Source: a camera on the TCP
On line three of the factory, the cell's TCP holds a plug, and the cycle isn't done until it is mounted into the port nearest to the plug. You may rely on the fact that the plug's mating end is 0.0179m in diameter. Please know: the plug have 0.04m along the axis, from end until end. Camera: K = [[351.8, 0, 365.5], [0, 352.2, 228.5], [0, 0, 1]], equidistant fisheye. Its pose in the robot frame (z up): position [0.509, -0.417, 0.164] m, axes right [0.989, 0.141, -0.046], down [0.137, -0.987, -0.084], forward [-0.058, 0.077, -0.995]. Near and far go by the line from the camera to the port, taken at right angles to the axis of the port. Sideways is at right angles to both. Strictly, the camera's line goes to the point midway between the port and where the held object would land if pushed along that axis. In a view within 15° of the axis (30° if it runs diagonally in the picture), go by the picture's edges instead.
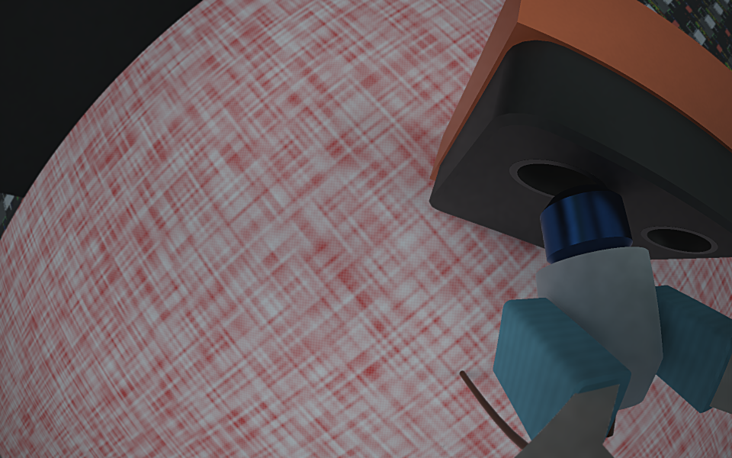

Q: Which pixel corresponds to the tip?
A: (578, 198)
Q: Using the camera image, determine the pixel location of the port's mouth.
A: (558, 182)
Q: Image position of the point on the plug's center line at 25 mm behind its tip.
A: (600, 323)
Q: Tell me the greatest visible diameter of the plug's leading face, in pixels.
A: 58 px
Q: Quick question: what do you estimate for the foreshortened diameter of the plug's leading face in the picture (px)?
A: 23 px
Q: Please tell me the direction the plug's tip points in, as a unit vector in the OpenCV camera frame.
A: [0.00, -0.94, 0.35]
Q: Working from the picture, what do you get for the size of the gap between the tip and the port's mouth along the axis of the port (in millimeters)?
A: 2.8 mm
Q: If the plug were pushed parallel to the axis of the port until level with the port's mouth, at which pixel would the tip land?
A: (581, 185)
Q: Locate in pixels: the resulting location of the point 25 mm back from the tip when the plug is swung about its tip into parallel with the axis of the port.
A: (546, 320)
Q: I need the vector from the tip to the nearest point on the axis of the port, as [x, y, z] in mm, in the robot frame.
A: [-3.6, 0.7, -3.7]
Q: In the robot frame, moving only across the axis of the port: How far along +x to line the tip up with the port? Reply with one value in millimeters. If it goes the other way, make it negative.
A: -3.6
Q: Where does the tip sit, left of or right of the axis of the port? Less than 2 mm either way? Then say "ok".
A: Right
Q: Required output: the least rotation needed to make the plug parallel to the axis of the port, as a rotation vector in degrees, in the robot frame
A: [16, -3, -19]
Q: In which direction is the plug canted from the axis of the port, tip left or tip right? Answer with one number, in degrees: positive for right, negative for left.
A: -24.3
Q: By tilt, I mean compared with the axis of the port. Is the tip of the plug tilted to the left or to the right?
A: The tip is tilted to the left.
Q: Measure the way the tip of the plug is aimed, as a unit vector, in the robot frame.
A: [-0.15, 0.95, -0.27]
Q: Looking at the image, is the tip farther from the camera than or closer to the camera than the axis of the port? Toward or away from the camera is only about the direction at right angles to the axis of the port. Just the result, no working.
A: Closer
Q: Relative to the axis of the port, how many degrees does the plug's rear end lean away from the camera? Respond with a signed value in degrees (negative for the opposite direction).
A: -6.4
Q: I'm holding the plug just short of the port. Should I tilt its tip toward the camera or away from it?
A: Toward the camera.
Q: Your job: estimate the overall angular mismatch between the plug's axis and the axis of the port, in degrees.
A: 25.1 degrees
